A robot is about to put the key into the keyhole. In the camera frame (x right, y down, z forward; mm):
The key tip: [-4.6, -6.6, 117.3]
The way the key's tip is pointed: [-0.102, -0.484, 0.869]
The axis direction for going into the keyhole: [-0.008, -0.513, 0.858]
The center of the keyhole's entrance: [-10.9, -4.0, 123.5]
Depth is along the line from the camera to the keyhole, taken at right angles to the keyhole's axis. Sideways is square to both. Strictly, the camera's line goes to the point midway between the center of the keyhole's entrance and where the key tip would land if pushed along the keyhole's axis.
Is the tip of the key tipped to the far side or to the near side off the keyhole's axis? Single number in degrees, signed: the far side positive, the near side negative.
2

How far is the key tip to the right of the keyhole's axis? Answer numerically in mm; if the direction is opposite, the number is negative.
5.6

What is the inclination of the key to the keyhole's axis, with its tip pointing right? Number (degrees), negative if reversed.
-5

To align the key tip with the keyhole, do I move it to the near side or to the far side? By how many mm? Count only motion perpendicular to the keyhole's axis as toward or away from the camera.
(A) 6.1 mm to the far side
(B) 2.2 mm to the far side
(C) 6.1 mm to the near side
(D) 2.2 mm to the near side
A
